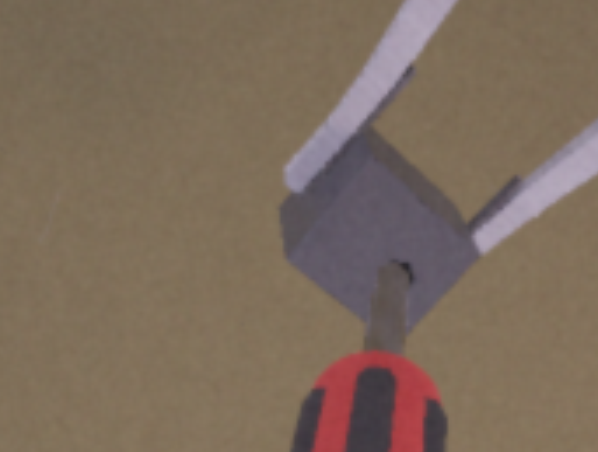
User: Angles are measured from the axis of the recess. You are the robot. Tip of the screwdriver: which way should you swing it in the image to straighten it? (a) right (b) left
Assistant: b

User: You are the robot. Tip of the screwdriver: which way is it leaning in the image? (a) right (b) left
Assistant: a

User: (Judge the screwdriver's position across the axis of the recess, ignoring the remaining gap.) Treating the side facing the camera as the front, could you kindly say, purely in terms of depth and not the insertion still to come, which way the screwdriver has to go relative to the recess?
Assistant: Toward the back

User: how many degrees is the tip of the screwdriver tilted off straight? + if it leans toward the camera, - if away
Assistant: -3°

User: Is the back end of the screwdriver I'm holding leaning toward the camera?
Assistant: Yes.
